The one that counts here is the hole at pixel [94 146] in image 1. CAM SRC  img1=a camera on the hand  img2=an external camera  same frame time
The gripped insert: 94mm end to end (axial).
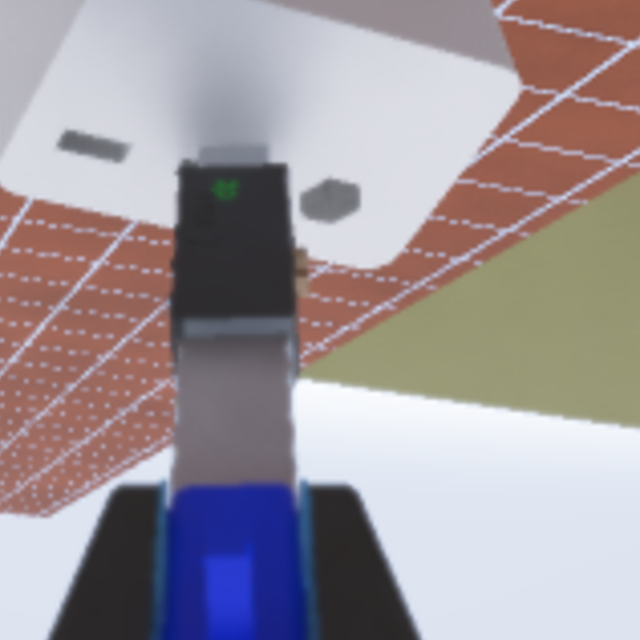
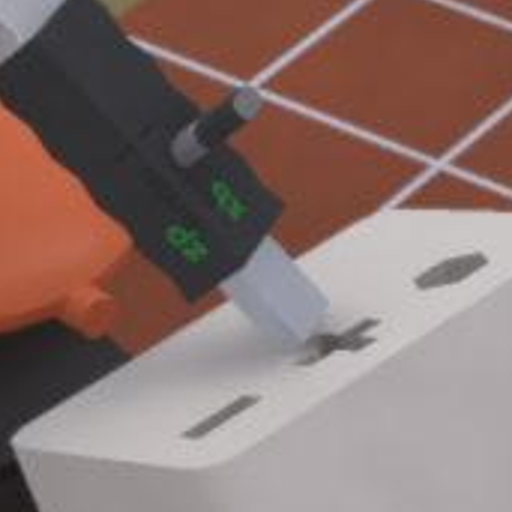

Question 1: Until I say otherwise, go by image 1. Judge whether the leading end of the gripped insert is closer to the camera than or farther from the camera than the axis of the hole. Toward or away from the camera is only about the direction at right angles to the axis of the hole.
farther
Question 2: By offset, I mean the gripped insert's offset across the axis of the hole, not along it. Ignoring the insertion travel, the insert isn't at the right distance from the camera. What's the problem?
It's too far from the camera.
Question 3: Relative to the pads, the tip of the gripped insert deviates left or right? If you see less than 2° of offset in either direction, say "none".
none
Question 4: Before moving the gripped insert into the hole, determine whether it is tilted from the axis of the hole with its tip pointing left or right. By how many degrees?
5.4° right
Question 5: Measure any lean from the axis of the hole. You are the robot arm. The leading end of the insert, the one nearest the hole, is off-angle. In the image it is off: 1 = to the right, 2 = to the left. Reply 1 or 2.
1
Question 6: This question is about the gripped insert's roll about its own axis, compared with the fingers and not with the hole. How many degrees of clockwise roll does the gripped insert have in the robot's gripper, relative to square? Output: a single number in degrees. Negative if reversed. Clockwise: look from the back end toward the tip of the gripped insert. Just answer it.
-2.2
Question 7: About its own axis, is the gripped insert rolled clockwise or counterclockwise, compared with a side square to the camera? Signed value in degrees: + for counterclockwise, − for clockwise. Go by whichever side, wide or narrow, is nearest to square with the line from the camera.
2.2
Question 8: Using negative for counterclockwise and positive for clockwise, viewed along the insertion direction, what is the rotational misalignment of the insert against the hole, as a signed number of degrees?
-26.3°
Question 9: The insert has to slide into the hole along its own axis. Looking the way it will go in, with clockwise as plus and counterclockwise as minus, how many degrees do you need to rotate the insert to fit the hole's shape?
+26.3°
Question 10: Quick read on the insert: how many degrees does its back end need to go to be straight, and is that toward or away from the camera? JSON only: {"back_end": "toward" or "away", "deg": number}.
{"back_end": "away", "deg": 21.3}
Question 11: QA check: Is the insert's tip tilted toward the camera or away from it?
The tip is tilted 21.3° away from the camera.
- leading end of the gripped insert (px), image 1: (234, 156)
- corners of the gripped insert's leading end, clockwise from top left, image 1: (201, 146), (266, 144), (267, 166), (202, 168)
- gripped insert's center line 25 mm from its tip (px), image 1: (234, 265)
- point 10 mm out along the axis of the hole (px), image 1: (98, 212)
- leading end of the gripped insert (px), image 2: (307, 329)
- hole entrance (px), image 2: (221, 417)
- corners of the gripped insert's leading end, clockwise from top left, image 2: (311, 316), (329, 303), (304, 343), (285, 356)
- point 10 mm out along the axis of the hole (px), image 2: (185, 327)
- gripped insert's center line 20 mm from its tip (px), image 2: (175, 186)
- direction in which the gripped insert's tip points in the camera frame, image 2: [0.65, 0.72, 0.25]
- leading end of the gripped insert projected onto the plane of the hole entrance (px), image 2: (311, 339)
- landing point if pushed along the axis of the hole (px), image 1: (233, 149)
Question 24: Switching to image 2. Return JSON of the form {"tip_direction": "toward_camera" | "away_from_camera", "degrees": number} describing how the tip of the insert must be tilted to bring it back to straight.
{"tip_direction": "away_from_camera", "degrees": 6.1}
